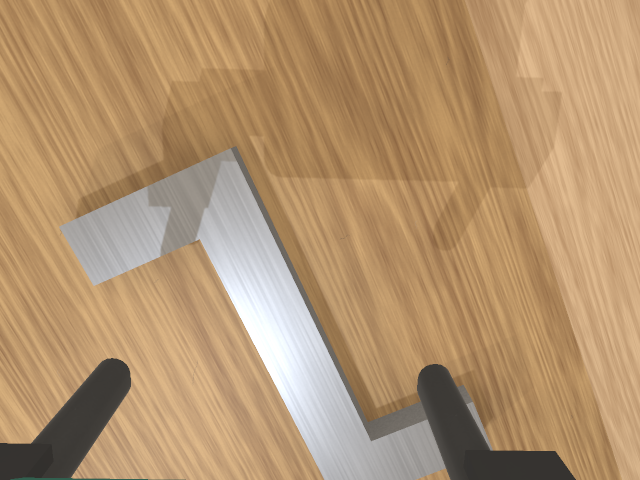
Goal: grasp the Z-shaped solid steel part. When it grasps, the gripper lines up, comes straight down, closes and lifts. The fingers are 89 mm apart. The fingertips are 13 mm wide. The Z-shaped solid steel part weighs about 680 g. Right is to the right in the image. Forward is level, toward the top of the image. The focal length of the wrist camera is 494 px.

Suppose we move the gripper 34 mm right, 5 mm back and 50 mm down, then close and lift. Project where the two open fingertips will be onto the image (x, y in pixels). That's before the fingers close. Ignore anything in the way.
[259, 325] and [474, 330]

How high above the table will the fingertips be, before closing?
7 mm

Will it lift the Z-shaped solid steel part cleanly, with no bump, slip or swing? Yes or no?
No

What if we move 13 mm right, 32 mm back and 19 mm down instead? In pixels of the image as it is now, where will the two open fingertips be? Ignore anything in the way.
[195, 430] and [439, 433]

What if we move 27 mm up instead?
[92, 434] and [439, 439]
